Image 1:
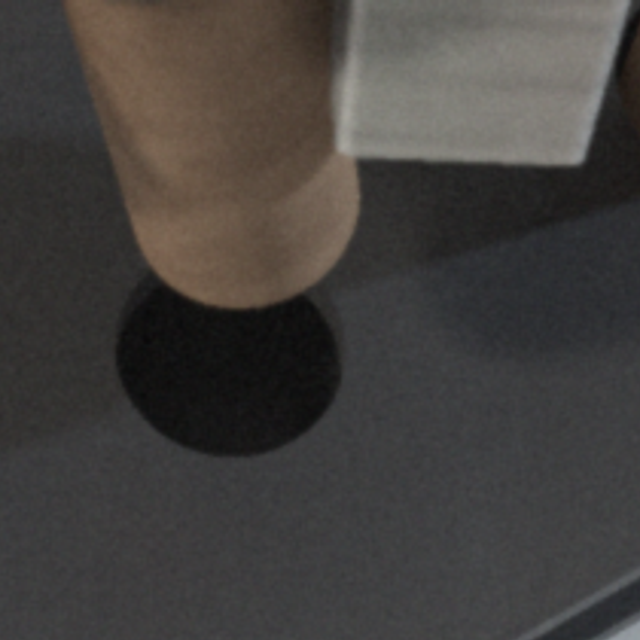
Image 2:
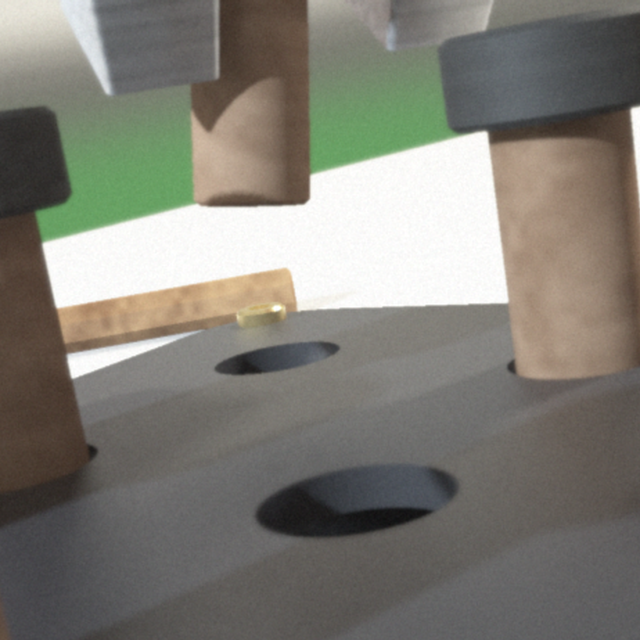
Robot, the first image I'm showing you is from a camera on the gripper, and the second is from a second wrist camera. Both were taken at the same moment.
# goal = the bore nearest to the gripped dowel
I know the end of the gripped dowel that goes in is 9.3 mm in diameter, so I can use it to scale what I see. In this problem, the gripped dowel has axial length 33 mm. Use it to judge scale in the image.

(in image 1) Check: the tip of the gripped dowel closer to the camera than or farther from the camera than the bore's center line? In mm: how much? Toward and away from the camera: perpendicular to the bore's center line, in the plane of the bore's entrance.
0.7 mm farther
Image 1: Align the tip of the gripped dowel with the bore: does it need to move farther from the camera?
no
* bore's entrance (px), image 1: [230, 348]
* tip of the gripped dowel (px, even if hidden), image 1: [246, 207]
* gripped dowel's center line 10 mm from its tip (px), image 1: [218, 82]
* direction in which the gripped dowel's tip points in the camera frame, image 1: [0.11, 0.21, 0.97]
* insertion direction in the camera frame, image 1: [-0.04, 0.21, 0.98]
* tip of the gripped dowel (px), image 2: [252, 205]
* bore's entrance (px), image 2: [276, 357]
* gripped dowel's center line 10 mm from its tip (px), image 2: [249, 75]
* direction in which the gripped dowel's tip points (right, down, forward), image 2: [0.01, 0.98, 0.19]
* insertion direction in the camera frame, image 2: [0.16, 0.96, 0.24]
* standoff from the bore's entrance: 12.6 mm
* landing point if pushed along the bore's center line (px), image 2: [279, 358]
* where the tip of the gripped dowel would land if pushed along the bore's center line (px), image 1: [231, 334]
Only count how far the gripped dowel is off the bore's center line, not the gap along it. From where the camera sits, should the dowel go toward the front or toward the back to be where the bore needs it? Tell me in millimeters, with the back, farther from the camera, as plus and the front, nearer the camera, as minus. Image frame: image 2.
+0.7 mm
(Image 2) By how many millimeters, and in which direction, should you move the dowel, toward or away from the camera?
0.7 mm away from the camera
